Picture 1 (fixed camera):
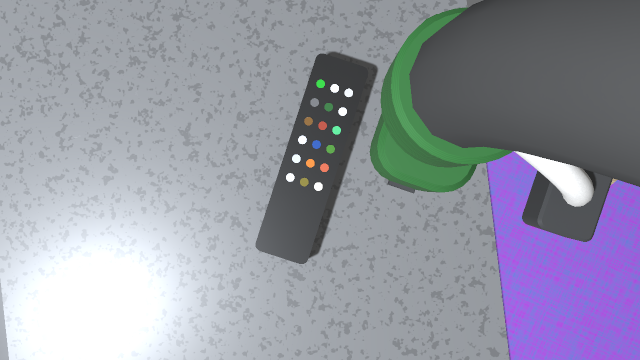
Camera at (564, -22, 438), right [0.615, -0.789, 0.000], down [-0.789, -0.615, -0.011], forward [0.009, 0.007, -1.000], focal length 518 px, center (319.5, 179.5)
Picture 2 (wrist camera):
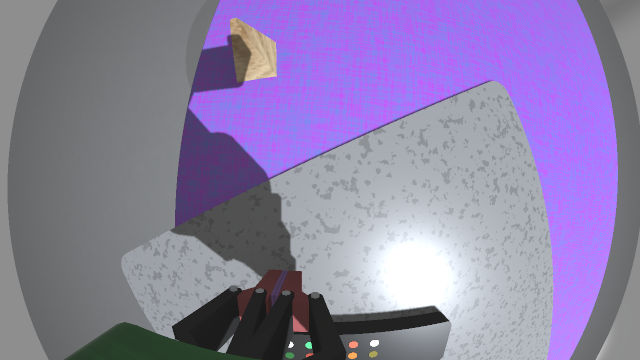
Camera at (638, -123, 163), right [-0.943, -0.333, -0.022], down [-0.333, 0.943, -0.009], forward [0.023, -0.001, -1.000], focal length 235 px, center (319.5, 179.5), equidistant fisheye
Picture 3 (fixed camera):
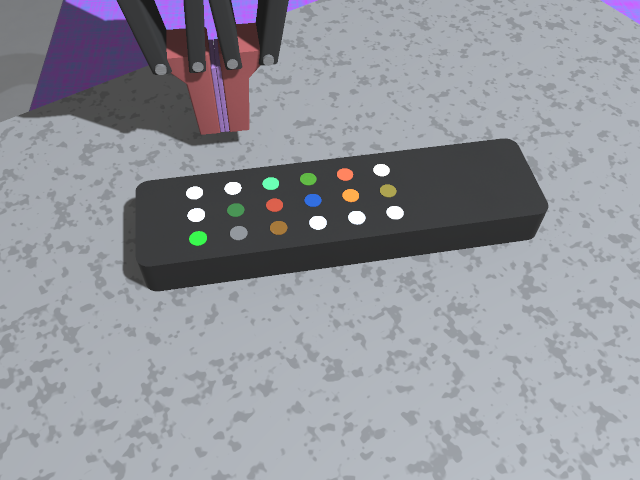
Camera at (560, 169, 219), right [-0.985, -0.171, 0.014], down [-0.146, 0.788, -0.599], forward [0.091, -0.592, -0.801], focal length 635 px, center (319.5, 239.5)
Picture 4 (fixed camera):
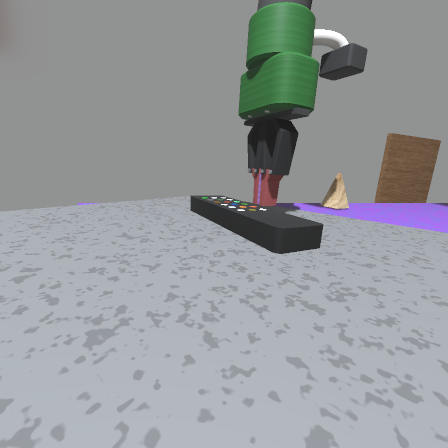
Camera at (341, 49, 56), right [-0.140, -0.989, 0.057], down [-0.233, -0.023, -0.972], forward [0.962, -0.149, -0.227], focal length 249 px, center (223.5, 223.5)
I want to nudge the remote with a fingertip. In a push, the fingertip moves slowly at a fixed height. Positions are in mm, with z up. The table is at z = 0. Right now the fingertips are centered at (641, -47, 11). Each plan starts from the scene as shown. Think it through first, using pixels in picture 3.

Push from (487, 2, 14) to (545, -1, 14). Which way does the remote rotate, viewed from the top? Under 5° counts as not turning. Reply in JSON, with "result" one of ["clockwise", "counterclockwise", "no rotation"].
Center of mass: (340, 210)
Path: (560, 245) to (417, 218)
The line of the push goes through the center of mass.
The fingertip meets that side 67° from head-on, so it slides along it, and the force ends up right of the center of mass.
That turns it counterclockwise.
Answer: {"result": "counterclockwise"}

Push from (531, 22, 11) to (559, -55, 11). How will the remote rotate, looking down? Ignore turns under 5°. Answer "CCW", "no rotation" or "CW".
Center of mass: (340, 210)
Path: (446, 273) to (395, 129)
Looking along the push, its line passes 35 mm right of the center of mass.
Pushing on the right turns it counterclockwise.
Answer: CCW

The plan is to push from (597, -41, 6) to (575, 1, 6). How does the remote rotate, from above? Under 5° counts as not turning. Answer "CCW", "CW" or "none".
Center of mass: (340, 210)
Path: (312, 147) to (344, 223)
The line of the push goes through the center of mass.
That leaves almost no lever to turn it.
Answer: none

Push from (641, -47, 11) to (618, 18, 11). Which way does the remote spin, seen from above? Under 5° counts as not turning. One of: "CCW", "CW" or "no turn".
Center of mass: (340, 210)
Path: (223, 118) to (234, 232)
Looking along the push, its line passes 46 mm right of the center of mass.
Pushing on the right turns it counterclockwise.
Answer: CCW

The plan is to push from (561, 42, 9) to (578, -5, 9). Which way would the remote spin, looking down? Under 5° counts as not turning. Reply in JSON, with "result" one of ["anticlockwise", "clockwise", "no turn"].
Center of mass: (340, 210)
Path: (365, 308) to (339, 209)
The line of the push goes through the center of mass.
That leaves almost no lever to turn it.
Answer: {"result": "no turn"}
